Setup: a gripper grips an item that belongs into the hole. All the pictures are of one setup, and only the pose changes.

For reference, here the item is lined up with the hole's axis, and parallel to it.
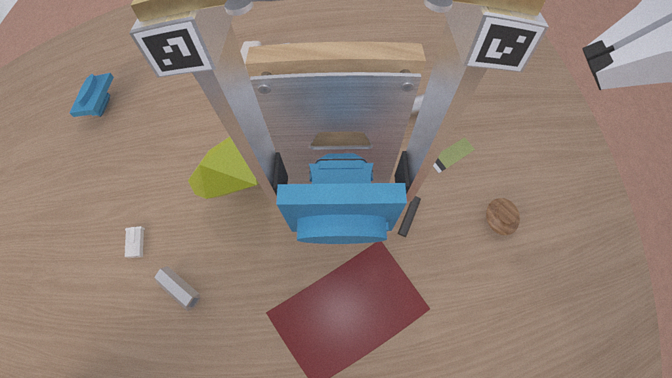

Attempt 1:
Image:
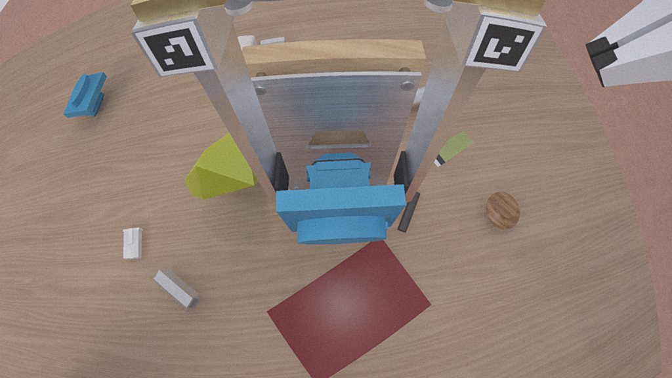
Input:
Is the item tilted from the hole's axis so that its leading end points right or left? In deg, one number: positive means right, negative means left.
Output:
-1
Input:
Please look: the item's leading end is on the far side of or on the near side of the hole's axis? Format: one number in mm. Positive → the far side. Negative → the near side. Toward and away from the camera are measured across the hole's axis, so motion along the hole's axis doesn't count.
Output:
2
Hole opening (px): (339, 139)
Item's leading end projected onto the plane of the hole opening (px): (337, 141)

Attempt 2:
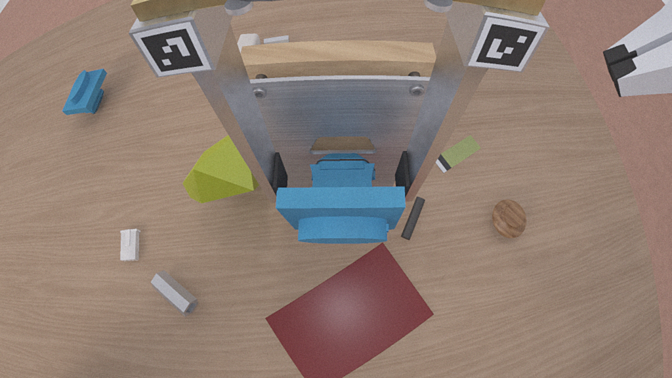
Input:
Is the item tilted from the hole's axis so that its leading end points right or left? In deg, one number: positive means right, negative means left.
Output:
1
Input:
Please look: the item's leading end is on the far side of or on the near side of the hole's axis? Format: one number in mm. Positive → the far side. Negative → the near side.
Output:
8
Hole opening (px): (342, 145)
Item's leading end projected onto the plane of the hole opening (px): (342, 152)

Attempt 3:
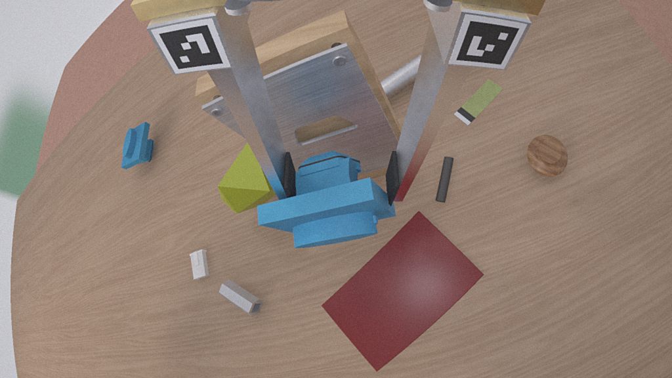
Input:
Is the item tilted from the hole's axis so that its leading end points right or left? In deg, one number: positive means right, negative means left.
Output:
0
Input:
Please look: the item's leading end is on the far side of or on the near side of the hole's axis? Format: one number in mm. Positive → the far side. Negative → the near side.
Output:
3
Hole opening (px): (321, 130)
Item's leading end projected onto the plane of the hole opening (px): (320, 133)

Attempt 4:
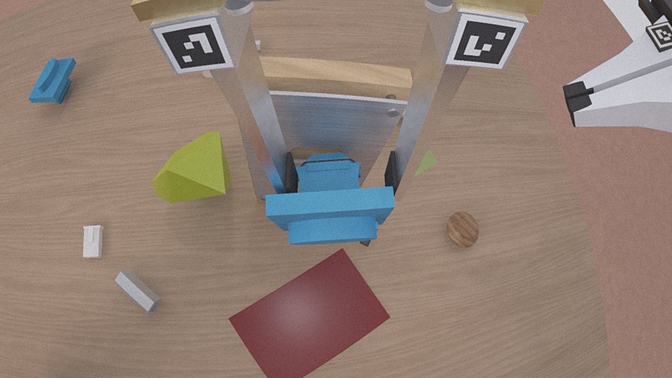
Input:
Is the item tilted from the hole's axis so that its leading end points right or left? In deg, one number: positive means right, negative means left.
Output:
-3
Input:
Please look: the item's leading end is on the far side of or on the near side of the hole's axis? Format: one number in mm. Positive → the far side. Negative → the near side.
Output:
-5
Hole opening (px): (315, 156)
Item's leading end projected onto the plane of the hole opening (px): (327, 152)

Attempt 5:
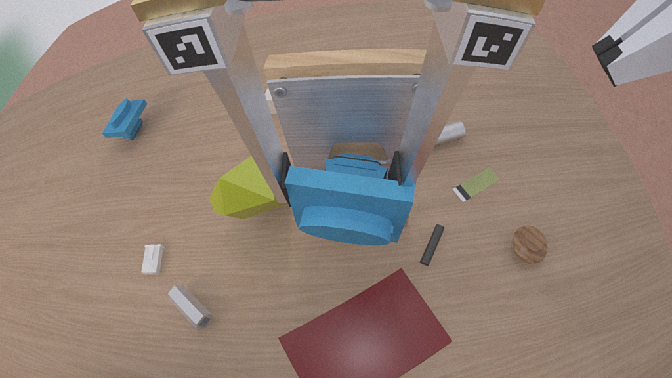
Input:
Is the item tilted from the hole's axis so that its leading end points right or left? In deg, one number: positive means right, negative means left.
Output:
7
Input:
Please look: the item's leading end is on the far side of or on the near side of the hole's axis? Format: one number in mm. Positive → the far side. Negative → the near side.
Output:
0
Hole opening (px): (357, 153)
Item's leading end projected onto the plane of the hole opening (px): (357, 153)

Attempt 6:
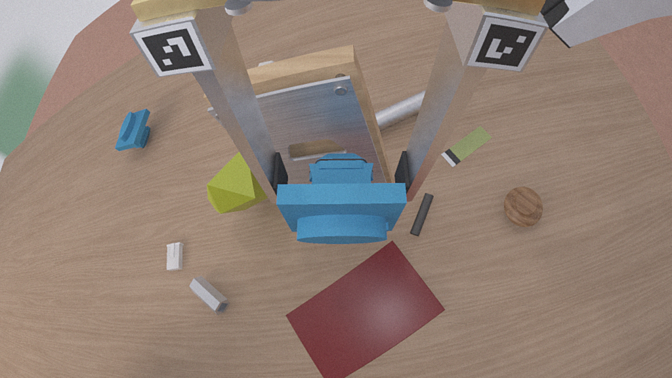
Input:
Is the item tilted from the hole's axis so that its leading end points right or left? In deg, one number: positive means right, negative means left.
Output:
0
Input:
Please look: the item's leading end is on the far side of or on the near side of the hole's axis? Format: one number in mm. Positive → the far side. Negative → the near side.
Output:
-11
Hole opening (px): (313, 149)
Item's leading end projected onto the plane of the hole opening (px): (340, 140)

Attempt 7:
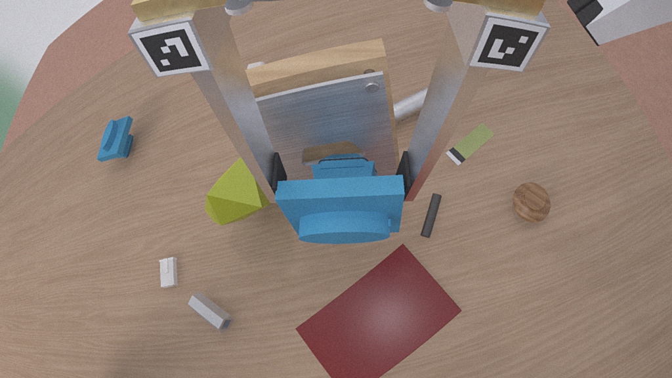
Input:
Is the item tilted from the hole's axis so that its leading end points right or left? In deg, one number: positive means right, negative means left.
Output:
4
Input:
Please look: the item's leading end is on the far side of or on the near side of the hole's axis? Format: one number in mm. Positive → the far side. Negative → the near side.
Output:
3
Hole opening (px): (329, 152)
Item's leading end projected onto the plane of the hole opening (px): (343, 154)
